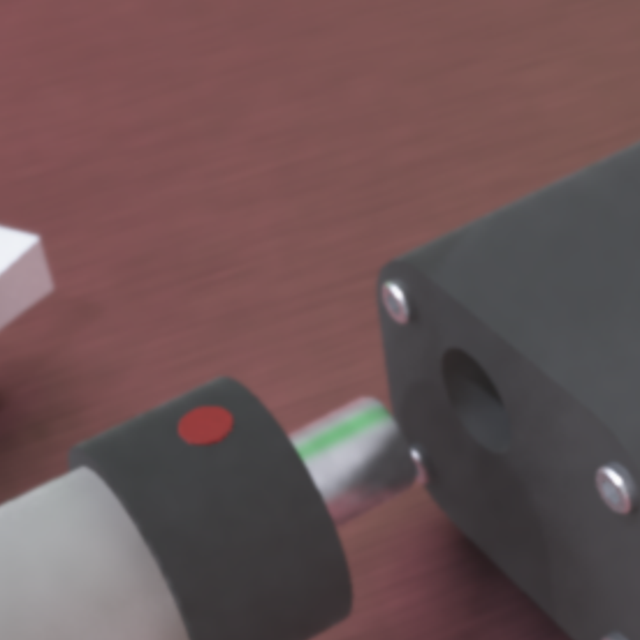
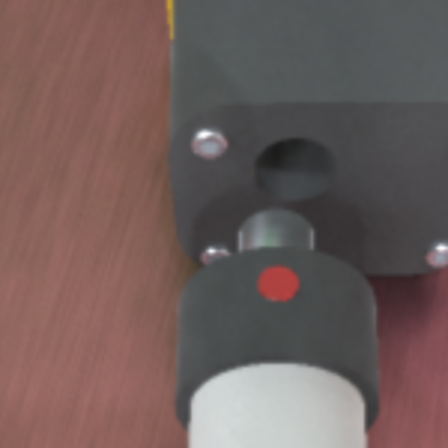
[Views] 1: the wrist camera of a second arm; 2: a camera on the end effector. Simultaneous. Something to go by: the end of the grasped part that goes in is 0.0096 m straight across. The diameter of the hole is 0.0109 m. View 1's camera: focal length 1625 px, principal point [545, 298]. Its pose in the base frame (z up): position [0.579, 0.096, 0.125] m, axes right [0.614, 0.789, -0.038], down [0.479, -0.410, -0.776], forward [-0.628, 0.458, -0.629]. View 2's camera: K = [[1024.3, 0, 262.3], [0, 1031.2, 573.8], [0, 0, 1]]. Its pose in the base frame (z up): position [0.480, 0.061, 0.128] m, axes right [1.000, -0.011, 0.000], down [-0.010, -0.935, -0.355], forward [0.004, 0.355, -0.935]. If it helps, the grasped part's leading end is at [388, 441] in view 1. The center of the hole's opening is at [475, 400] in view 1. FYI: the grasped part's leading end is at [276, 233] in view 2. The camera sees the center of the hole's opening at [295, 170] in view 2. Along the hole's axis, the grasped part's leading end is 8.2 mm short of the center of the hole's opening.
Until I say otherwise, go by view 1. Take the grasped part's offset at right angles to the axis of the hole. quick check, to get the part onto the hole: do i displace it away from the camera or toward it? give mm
toward the camera, 3.3 mm
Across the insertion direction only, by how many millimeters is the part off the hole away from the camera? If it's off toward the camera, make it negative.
+3.3 mm
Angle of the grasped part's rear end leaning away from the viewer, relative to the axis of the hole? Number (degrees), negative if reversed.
0
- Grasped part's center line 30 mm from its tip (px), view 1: [87, 600]
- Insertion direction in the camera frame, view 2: [-0.01, -0.93, 0.35]
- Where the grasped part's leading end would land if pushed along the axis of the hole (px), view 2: [275, 182]
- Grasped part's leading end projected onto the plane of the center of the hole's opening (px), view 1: [460, 402]
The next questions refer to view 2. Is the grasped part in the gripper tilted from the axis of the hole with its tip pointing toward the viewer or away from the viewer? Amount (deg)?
0°
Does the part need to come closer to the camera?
Yes.
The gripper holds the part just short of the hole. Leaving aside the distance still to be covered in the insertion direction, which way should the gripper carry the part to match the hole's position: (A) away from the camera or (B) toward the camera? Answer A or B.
B
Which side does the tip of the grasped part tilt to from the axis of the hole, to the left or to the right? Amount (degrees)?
Right, 1°
